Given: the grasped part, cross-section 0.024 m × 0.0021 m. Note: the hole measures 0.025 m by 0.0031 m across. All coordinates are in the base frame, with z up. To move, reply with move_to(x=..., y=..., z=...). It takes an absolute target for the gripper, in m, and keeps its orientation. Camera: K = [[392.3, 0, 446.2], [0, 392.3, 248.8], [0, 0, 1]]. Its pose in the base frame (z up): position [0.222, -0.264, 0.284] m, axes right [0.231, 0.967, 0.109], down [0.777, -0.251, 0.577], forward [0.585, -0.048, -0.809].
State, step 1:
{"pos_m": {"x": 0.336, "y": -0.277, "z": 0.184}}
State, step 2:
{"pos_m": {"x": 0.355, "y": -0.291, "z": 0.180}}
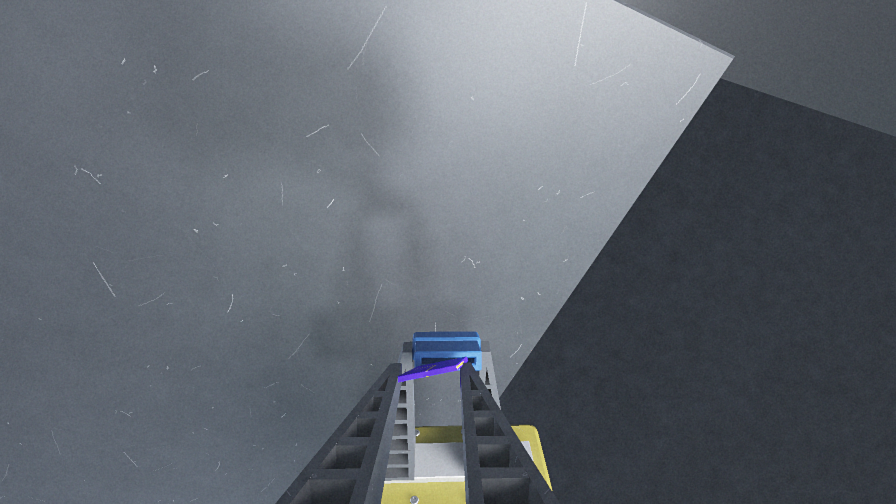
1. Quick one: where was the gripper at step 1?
{"x": 0.336, "y": -0.277, "z": 0.184}
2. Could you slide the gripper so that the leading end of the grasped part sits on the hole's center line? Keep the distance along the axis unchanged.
move_to(x=0.356, y=-0.288, z=0.180)
